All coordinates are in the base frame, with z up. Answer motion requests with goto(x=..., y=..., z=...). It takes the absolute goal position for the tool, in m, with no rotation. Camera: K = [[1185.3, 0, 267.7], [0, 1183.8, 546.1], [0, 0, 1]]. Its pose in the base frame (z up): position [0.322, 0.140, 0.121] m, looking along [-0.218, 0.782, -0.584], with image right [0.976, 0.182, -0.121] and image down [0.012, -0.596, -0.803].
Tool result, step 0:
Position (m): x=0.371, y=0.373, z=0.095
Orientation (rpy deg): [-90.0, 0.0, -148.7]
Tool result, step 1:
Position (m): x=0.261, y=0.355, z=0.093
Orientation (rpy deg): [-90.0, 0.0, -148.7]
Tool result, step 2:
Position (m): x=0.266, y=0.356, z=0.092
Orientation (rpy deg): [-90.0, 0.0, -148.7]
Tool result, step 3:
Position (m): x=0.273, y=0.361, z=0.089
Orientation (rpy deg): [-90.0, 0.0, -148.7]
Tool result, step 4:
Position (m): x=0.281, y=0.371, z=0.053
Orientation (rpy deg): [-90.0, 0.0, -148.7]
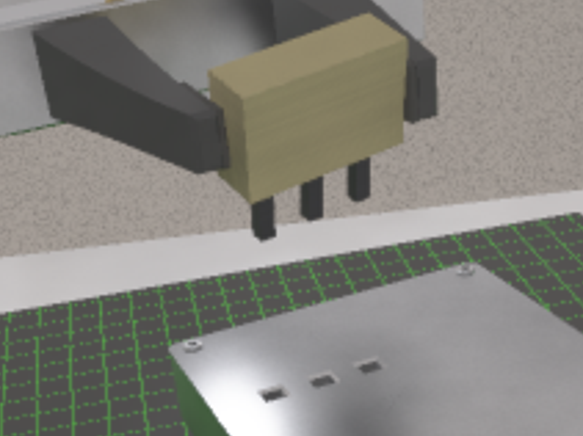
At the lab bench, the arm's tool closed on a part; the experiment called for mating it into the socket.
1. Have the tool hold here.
goto(x=0.281, y=0.371, z=0.053)
